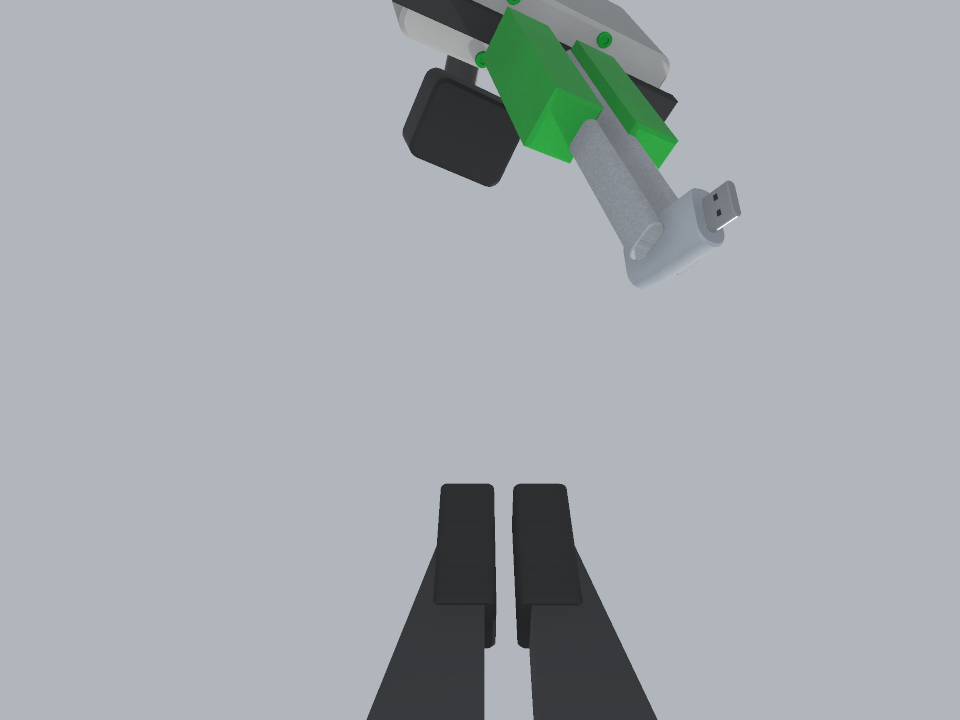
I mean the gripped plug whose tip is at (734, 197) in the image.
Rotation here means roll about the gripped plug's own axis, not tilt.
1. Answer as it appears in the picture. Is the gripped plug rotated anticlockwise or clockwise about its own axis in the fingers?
anticlockwise
